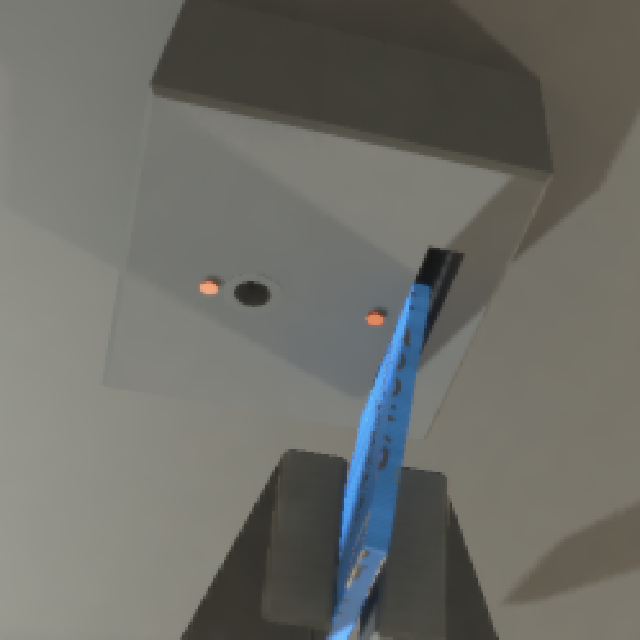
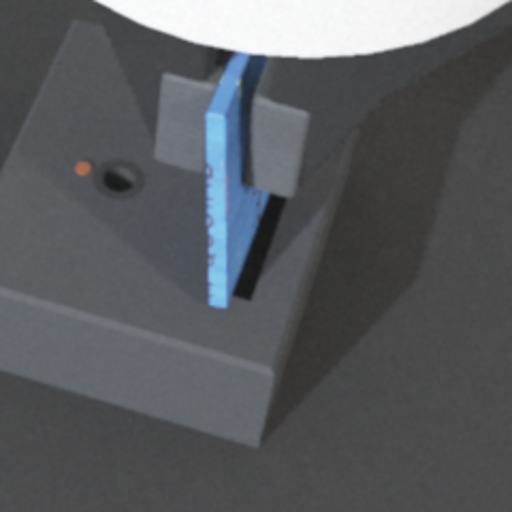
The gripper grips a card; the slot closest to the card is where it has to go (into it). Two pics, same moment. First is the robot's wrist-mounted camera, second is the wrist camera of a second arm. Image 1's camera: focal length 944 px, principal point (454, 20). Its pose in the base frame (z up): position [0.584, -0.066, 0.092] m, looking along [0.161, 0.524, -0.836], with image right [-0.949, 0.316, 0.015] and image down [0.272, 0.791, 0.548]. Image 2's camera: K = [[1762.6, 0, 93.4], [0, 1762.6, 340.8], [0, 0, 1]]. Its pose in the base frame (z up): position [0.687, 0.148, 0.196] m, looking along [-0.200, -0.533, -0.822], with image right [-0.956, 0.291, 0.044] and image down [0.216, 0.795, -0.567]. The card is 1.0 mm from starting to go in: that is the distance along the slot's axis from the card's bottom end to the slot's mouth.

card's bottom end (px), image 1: (394, 353)
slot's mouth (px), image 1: (415, 324)
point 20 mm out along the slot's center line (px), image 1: (411, 485)
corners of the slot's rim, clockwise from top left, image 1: (428, 246), (465, 253), (404, 393), (371, 387)
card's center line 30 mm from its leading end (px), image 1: (346, 604)
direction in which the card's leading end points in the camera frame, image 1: [0.09, -0.46, 0.88]
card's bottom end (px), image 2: (243, 239)
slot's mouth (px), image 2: (262, 220)
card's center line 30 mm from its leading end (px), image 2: (244, 59)
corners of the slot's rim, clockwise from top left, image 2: (272, 144), (303, 152), (250, 301), (218, 291)
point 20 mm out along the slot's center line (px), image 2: (282, 116)
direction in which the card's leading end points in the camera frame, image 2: [0.06, 0.65, 0.76]
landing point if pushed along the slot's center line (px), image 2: (243, 244)
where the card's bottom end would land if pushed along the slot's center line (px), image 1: (395, 347)
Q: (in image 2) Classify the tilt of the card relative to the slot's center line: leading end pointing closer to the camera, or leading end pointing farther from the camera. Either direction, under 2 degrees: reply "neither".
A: closer
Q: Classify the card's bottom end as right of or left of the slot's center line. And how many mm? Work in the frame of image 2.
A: left, 1.8 mm
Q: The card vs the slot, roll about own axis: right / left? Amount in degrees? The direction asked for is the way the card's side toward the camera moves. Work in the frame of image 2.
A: 0.0 degrees
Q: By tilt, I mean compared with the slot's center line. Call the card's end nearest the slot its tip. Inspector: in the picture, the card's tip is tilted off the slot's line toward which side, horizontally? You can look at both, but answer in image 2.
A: Right
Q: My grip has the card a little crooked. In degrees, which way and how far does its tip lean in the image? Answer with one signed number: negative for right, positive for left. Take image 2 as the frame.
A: -7.1°
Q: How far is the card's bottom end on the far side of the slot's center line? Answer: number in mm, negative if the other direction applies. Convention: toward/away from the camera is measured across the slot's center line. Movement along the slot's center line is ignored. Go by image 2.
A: -4.4
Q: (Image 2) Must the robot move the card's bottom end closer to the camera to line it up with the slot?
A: no
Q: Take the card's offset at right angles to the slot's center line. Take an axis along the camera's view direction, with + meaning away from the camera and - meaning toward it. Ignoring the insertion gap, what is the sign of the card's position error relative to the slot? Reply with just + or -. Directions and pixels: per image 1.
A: +
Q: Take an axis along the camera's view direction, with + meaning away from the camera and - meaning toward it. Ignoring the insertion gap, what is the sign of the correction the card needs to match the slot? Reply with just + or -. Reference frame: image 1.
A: -
